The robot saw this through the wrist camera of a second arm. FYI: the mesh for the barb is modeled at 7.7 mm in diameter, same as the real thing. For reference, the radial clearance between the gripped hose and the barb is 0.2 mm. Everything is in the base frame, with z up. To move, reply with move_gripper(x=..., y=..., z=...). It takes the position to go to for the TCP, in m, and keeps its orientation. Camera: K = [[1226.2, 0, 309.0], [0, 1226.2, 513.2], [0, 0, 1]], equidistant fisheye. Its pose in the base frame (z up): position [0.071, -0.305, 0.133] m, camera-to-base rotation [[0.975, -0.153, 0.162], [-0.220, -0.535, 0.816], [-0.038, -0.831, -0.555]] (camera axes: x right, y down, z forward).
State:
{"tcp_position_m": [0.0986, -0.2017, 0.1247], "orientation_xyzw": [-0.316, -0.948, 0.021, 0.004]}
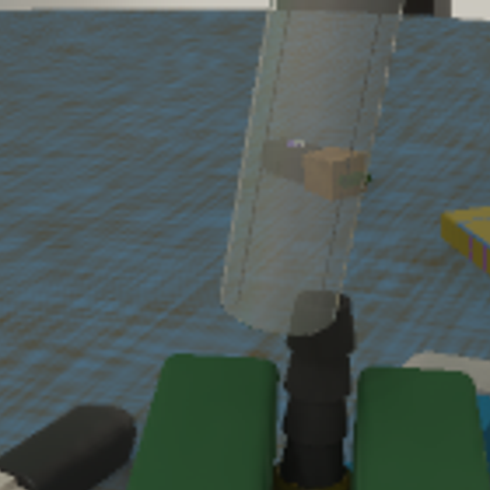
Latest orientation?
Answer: [-0.316, -0.948, 0.021, 0.004]
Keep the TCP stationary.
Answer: move_gripper(x=0.0986, y=-0.2017, z=0.1247)
